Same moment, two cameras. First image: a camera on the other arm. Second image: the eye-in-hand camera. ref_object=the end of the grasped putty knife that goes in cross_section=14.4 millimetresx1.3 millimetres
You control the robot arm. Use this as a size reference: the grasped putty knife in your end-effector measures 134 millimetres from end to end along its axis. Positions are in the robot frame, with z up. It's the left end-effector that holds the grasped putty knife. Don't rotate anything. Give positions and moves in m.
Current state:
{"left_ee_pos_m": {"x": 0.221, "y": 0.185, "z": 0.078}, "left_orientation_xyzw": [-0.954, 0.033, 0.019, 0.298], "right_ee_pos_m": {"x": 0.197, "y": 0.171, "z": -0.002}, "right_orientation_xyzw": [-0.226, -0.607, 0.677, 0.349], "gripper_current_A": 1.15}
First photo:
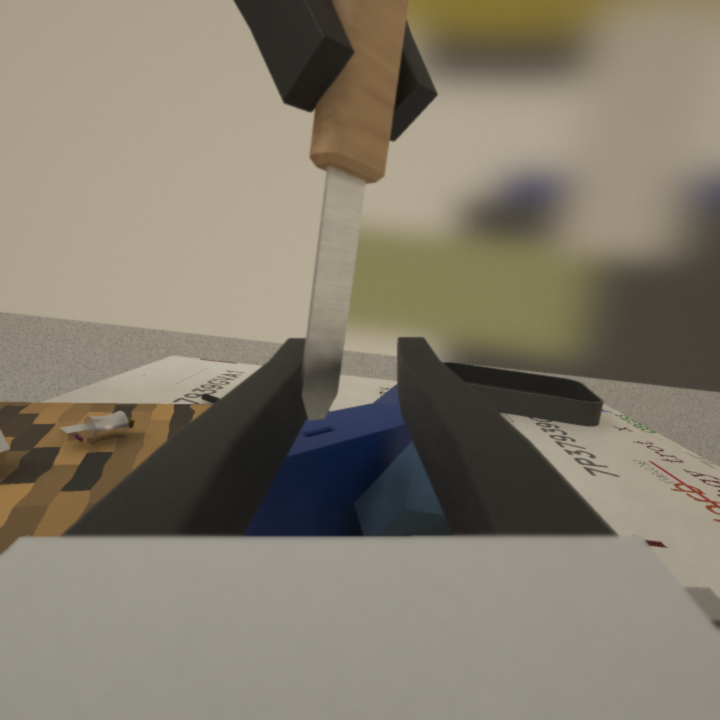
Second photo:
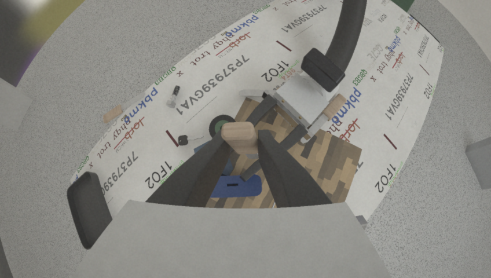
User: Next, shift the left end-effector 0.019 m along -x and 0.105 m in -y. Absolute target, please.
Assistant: {"x": 0.202, "y": 0.080, "z": 0.078}
